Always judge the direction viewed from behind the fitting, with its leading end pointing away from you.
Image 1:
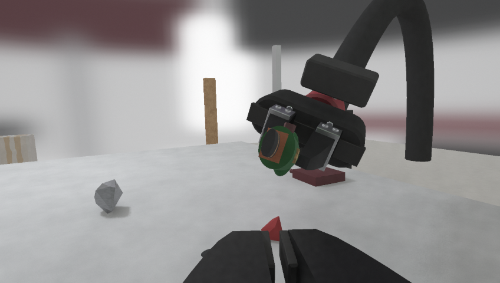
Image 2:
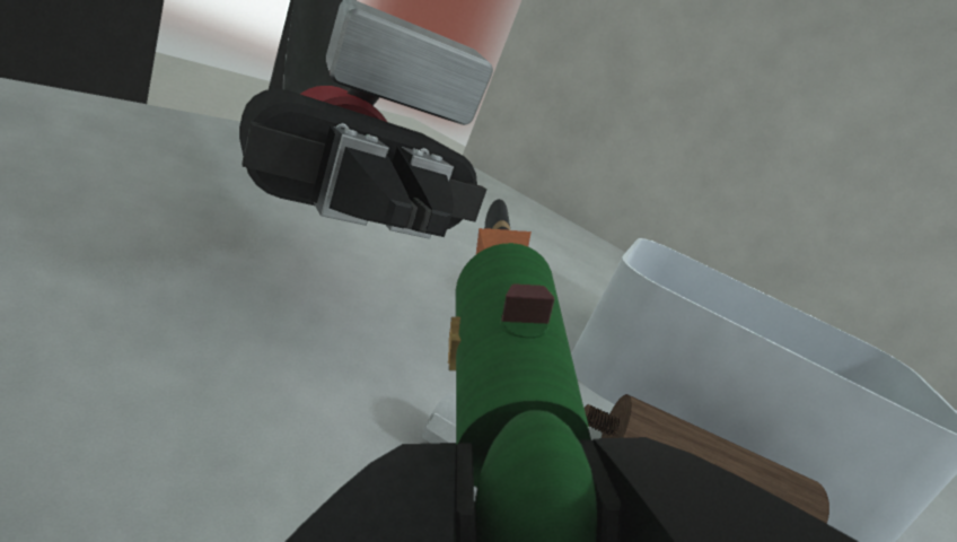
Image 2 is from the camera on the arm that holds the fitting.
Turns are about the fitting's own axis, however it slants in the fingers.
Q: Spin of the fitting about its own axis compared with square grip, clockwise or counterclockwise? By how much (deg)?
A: clockwise, 5 degrees
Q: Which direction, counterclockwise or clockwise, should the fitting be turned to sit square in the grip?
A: counterclockwise
